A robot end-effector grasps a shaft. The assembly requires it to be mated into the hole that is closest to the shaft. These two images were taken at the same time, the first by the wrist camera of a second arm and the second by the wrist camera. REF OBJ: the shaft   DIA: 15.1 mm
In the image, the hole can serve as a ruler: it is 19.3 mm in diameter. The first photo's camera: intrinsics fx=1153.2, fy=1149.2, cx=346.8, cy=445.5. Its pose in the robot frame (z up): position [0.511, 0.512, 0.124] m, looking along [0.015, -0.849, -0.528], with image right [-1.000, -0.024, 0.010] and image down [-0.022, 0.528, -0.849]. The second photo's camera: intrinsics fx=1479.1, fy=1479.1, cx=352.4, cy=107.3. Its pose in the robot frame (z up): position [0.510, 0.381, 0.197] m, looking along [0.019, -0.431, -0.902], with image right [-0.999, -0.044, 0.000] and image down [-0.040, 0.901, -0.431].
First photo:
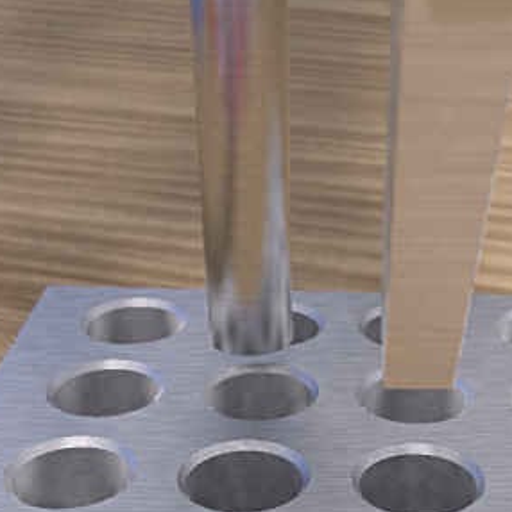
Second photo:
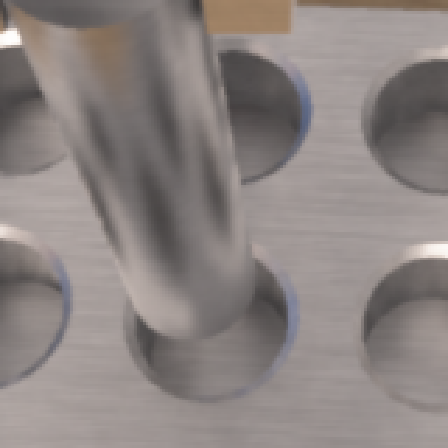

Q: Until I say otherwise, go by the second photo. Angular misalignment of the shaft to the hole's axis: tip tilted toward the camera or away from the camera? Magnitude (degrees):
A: 0°

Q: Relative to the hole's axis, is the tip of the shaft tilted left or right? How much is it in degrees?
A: 0°

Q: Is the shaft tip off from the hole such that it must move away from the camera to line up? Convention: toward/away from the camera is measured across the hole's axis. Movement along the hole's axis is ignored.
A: No
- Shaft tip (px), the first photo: [250, 337]
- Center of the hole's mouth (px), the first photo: [259, 390]
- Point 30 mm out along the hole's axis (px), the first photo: [254, 237]
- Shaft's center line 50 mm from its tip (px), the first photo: [240, 54]
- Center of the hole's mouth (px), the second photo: [211, 316]
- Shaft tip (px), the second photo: [192, 279]
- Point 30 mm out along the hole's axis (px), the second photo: [186, 230]
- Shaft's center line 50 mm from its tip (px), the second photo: [137, 94]
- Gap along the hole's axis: 10.3 mm
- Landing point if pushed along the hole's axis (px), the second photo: [200, 306]
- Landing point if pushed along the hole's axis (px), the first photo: [252, 386]

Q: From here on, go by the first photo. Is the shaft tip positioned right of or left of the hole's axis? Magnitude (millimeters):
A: Left, 1.3 mm

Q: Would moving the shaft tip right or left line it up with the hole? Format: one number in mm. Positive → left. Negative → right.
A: -1.3
